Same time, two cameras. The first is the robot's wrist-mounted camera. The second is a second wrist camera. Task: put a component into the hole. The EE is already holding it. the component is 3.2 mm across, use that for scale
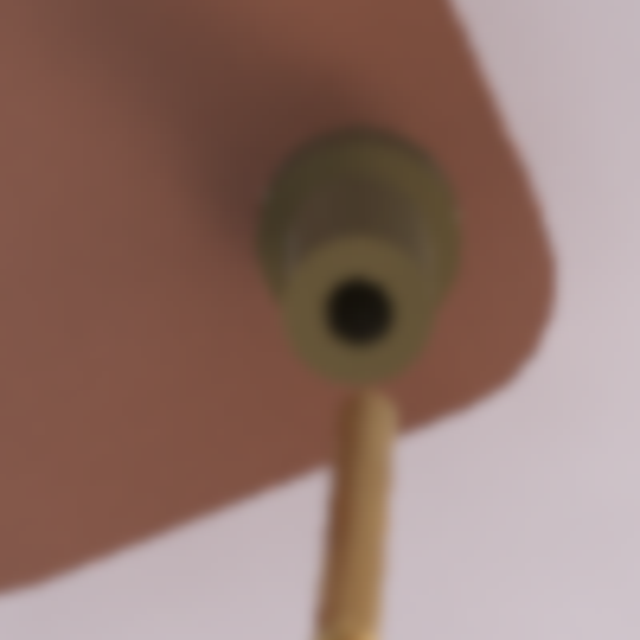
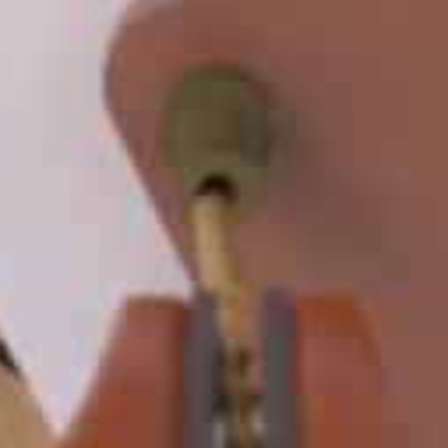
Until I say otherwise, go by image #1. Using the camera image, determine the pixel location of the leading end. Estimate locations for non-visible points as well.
[367, 416]
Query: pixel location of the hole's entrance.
[358, 311]
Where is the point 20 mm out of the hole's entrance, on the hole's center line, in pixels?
[357, 412]
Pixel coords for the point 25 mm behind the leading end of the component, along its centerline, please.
[346, 636]
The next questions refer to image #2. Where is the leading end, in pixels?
[212, 210]
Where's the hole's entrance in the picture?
[217, 193]
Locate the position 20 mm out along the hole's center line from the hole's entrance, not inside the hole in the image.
[218, 279]
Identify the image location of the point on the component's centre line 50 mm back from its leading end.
[240, 410]
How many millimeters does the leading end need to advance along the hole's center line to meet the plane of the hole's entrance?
11 mm
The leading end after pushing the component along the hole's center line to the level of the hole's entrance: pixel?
[212, 166]
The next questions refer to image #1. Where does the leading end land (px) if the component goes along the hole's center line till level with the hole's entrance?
[367, 361]
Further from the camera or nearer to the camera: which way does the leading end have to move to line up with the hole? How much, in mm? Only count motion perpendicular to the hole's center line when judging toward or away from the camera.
nearer, 3 mm
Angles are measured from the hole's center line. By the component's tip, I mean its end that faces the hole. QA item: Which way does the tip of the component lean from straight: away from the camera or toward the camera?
The tip leans 8° toward the camera.
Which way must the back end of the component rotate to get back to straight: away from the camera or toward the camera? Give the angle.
Toward the camera, 8°
